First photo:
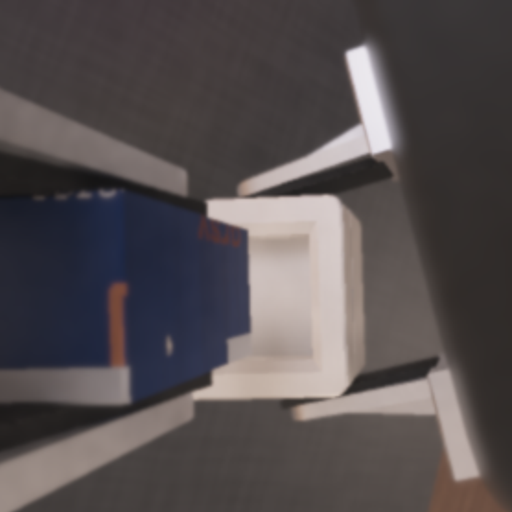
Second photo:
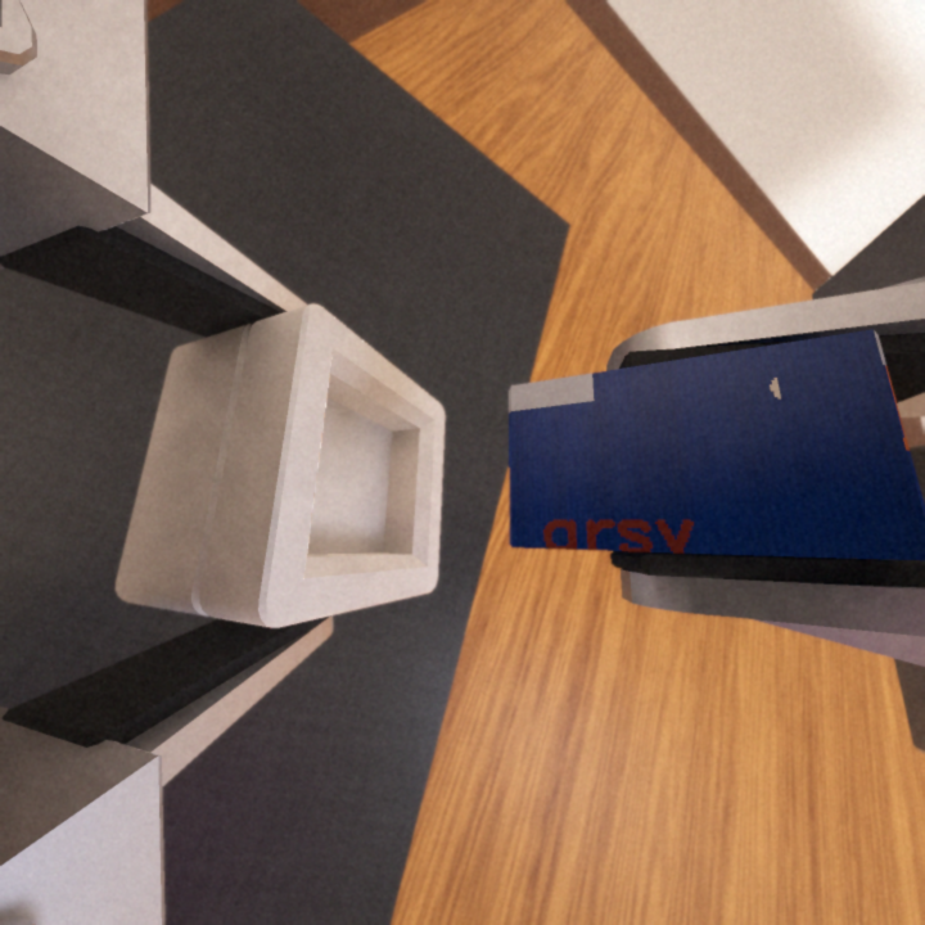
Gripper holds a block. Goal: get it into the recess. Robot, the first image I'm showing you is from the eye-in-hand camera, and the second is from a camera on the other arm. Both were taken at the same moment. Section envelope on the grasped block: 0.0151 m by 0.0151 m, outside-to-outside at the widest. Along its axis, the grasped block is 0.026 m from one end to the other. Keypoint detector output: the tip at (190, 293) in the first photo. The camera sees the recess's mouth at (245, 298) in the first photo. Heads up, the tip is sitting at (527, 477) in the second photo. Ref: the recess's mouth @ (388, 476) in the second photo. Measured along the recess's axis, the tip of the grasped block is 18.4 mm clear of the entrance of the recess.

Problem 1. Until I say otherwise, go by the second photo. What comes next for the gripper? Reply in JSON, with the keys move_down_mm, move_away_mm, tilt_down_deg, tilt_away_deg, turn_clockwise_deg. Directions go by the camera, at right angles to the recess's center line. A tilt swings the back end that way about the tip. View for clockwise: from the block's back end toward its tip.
{"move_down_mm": -1.0, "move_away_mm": 0.1, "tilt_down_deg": 0, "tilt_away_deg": 0, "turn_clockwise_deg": 0}
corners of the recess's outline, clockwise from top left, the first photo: (181, 237), (306, 232), (310, 361), (185, 363)
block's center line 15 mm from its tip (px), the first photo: (115, 296)
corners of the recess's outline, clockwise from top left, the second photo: (342, 370), (429, 427), (422, 554), (320, 558)
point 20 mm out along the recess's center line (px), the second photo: (541, 467)
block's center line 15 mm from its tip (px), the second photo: (685, 469)
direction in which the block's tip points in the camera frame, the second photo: [-0.92, 0.07, 0.39]
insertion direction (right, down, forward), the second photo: [-0.92, 0.06, 0.39]
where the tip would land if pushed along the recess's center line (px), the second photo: (388, 484)
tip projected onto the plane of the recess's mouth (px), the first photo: (244, 292)
